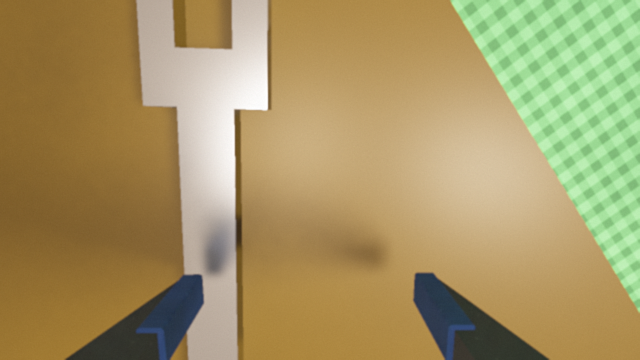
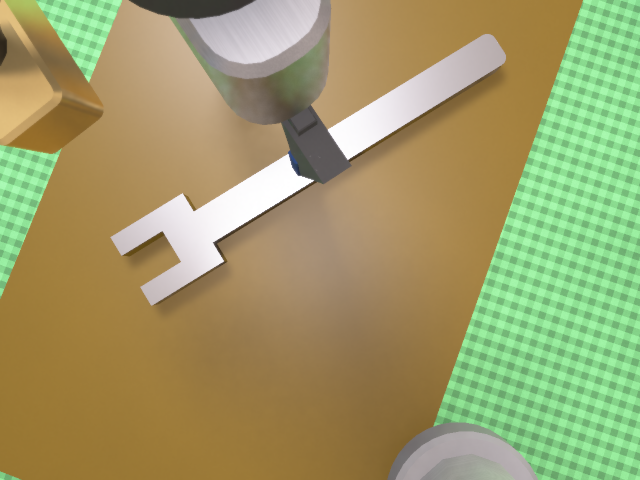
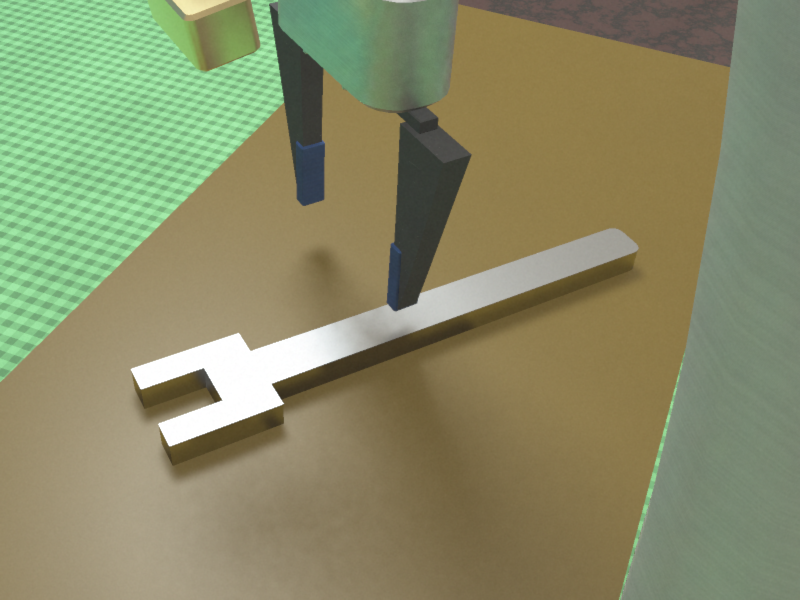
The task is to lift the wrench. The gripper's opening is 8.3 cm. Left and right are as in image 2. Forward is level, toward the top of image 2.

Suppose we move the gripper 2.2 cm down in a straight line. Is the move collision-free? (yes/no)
no
